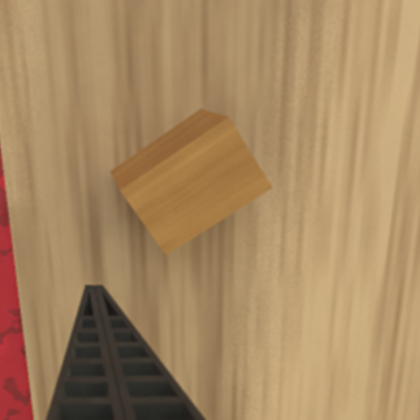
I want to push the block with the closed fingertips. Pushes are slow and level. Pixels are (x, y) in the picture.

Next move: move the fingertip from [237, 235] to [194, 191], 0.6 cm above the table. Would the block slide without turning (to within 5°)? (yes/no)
yes
